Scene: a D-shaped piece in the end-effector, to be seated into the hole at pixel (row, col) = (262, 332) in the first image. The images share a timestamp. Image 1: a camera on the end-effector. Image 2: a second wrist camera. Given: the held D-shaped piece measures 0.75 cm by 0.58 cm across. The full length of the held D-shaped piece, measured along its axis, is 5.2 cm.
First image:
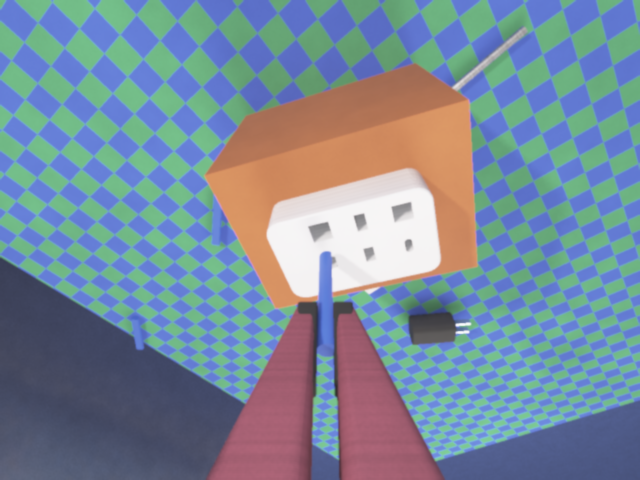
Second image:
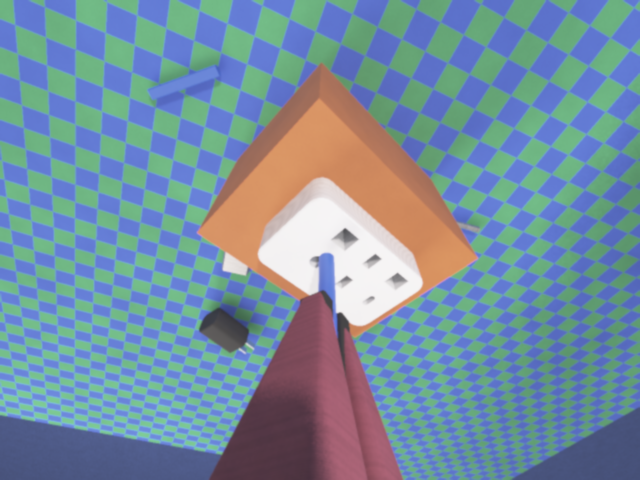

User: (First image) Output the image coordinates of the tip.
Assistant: (327, 257)

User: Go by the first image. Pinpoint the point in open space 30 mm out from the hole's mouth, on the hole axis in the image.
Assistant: (333, 308)

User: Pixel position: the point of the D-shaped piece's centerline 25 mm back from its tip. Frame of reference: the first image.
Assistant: (327, 295)

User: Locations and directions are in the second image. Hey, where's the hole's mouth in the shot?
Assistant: (317, 262)

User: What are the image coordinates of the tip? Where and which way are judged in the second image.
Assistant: (326, 258)

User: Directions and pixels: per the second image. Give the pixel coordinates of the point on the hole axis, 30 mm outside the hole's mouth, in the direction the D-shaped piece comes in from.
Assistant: (315, 307)

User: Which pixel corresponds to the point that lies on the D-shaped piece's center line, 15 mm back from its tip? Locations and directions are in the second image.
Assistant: (326, 280)

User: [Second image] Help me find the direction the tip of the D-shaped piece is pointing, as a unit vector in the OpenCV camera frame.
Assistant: [0.00, -0.57, 0.82]

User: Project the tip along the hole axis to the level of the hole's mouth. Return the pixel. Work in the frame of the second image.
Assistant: (326, 253)

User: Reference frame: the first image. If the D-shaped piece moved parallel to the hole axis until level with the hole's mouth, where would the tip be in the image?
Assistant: (326, 252)

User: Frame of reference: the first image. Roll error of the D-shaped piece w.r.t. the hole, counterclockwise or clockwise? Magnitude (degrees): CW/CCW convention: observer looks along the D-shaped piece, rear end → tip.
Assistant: 16° clockwise

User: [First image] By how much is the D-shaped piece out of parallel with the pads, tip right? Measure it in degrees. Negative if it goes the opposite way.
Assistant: 0

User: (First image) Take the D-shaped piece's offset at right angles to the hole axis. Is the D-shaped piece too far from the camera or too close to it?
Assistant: Too close to the camera, by 6.8 mm.

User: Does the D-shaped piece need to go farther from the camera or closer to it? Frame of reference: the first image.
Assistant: Farther from the camera, by 6.8 mm.

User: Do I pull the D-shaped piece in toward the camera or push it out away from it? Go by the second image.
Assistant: Push it out away from the camera, 5.6 mm.

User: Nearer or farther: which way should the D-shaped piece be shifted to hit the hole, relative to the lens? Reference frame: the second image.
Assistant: Farther
